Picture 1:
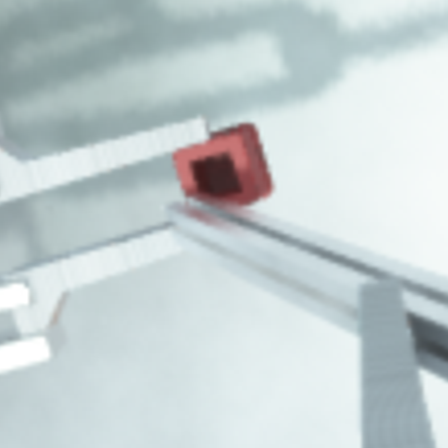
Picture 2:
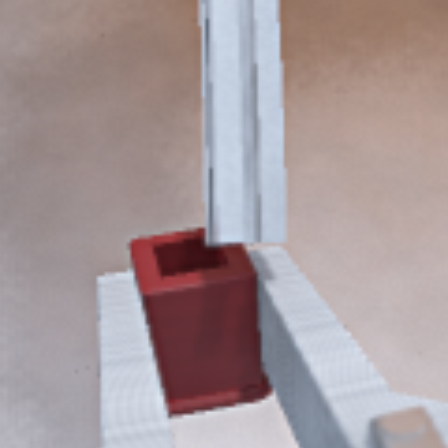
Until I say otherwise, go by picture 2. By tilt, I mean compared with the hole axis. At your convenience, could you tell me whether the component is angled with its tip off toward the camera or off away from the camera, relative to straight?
Toward
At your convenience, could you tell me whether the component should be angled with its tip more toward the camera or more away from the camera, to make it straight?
Away
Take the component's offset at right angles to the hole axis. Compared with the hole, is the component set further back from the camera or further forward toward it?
Further forward
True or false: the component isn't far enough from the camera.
True
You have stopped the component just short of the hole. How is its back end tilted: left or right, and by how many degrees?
Right, 5°
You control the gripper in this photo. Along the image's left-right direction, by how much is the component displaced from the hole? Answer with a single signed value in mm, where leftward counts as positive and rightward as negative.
-8 mm
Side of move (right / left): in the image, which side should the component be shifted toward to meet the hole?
Left
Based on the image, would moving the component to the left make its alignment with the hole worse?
No
